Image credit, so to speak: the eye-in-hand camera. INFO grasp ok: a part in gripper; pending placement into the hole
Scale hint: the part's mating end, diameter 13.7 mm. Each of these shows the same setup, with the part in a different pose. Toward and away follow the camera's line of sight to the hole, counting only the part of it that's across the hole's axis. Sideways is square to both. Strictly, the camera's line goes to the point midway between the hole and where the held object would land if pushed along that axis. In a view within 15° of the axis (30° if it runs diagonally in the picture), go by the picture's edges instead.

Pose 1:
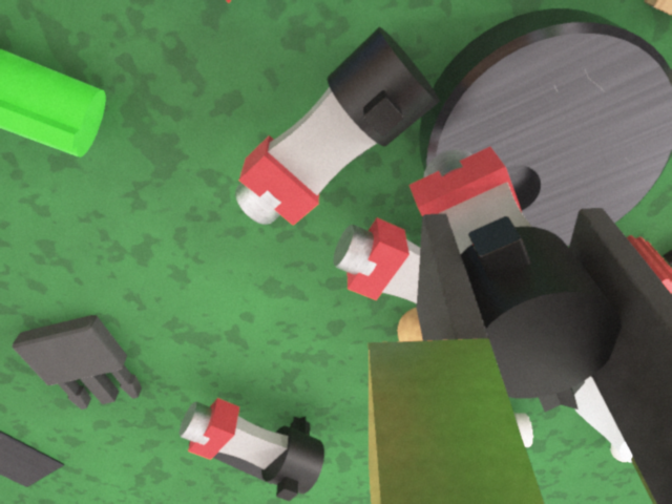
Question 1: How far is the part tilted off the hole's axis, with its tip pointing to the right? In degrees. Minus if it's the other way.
-3.4
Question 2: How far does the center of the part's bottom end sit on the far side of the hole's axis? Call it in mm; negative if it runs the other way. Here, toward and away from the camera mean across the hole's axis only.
-24.1
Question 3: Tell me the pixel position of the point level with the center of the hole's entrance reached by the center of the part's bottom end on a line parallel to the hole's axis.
(438, 142)
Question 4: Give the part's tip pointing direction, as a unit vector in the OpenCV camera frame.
[-0.08, -0.58, 0.81]
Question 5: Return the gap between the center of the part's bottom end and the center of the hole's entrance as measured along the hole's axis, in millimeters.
18.5 mm

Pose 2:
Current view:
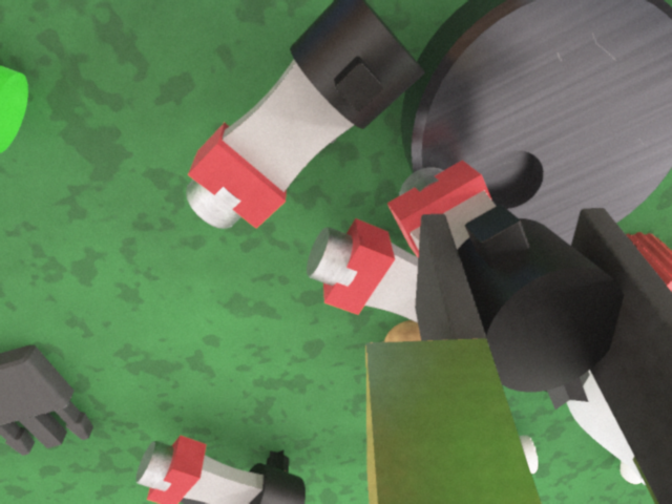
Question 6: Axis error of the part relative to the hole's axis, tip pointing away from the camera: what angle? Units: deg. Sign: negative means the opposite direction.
0.4
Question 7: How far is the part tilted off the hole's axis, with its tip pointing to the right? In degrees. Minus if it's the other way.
-9.7
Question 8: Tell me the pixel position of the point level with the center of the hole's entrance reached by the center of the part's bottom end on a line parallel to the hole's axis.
(424, 190)
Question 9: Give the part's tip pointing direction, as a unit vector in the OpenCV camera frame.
[-0.20, -0.46, 0.87]
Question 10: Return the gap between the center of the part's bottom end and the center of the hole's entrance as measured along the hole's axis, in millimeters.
2.0 mm

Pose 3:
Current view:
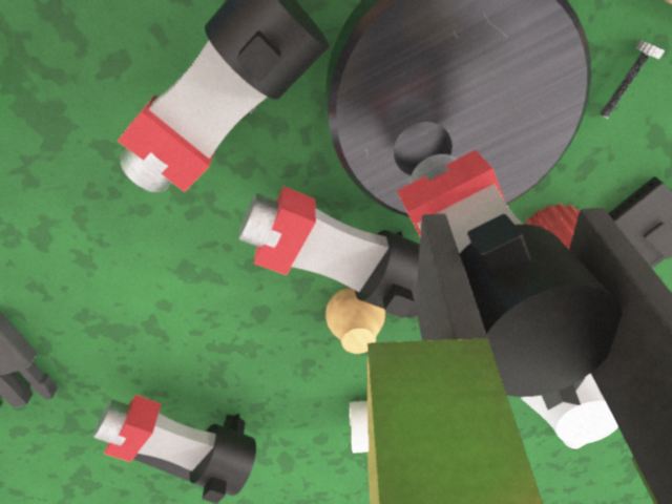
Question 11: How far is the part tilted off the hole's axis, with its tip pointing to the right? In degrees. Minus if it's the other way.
-5.0
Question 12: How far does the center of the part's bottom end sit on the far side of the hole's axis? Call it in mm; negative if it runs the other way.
0.0
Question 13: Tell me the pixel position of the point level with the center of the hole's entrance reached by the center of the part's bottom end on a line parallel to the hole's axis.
(422, 150)
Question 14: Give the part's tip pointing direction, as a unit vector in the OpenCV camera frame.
[-0.15, -0.54, 0.82]
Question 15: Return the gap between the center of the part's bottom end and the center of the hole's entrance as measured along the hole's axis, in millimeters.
17.4 mm

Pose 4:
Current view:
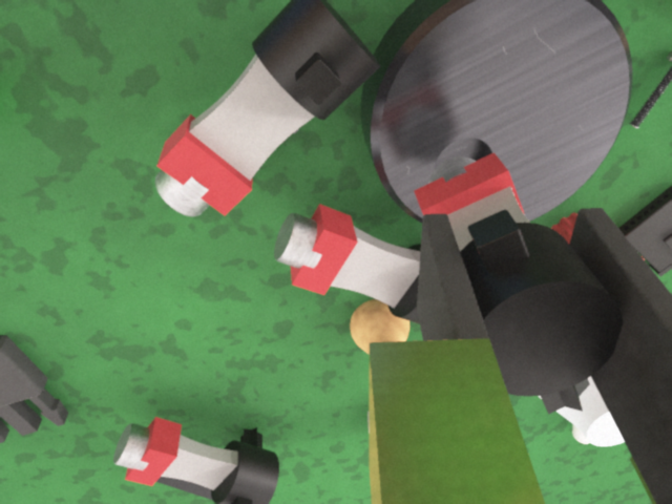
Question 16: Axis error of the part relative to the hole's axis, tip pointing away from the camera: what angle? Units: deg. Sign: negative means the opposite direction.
5.6
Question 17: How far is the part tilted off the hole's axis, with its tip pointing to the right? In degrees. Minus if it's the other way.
1.5
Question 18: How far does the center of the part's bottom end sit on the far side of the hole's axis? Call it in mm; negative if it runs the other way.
-5.2
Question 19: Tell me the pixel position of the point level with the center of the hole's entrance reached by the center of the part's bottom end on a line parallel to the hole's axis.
(442, 160)
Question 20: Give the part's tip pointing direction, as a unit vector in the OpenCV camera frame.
[-0.05, -0.53, 0.85]
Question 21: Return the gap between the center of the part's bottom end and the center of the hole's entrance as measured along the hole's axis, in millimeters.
12.1 mm

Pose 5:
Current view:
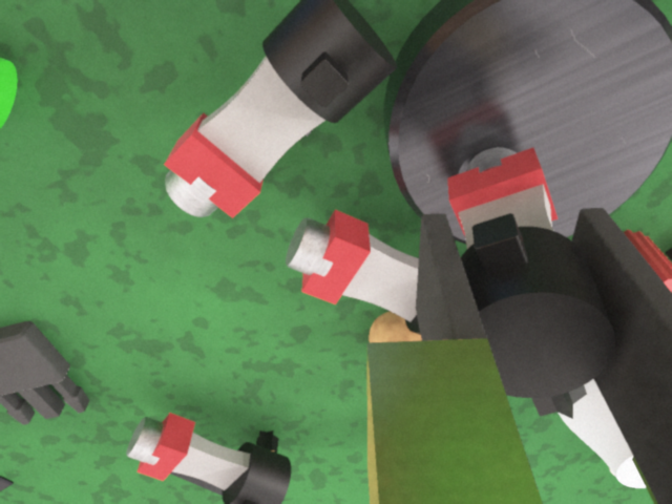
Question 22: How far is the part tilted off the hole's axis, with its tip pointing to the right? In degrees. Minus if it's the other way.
7.4
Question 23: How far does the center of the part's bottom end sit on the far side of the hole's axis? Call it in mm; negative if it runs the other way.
-1.9
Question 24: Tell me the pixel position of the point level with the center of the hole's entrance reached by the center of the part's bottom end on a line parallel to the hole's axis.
(492, 167)
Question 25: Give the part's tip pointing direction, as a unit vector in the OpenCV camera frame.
[0.13, -0.58, 0.80]
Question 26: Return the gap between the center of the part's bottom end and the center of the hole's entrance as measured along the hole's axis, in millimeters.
2.9 mm

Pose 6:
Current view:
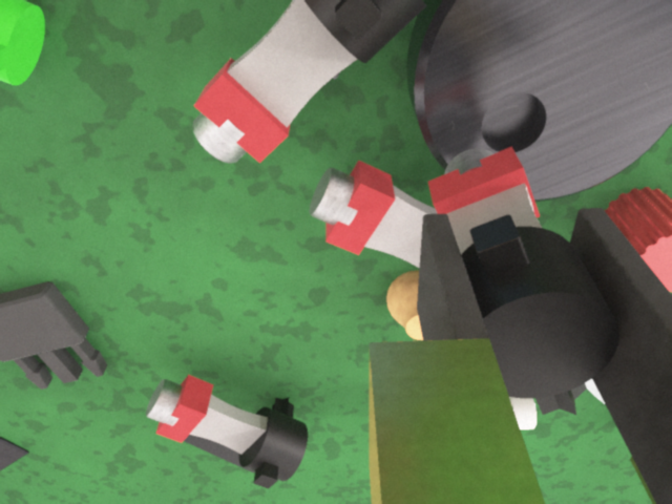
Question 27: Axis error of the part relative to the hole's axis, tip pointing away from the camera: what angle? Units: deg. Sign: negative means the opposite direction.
1.4
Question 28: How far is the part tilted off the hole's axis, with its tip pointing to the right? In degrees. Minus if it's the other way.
1.9
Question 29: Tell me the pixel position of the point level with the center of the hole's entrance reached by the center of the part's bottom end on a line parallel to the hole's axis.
(463, 154)
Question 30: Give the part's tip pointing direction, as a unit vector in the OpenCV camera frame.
[0.02, -0.58, 0.81]
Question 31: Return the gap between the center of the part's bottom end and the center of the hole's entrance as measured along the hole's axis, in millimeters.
10.9 mm

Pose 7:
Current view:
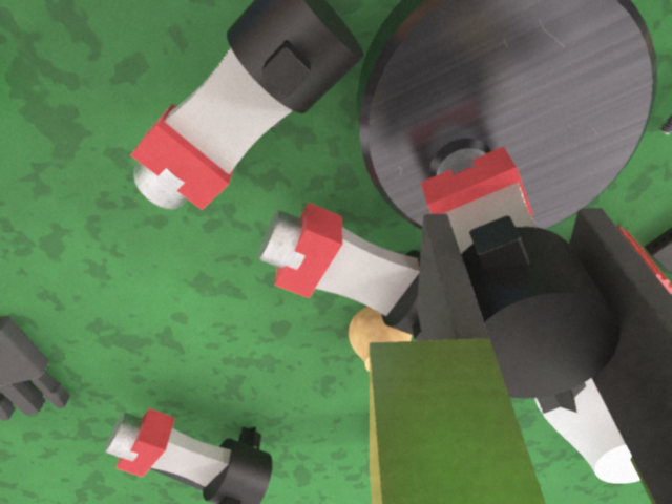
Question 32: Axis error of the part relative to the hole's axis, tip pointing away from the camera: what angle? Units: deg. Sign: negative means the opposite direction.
0.0
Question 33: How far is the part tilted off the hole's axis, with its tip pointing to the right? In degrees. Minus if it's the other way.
0.0
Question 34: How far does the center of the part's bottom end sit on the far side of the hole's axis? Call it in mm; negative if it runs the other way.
0.0
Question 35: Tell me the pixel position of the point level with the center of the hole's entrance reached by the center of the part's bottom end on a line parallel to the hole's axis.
(462, 168)
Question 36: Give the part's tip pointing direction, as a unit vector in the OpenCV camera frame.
[-0.02, -0.58, 0.81]
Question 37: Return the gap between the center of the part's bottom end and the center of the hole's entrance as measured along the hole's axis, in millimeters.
2.9 mm
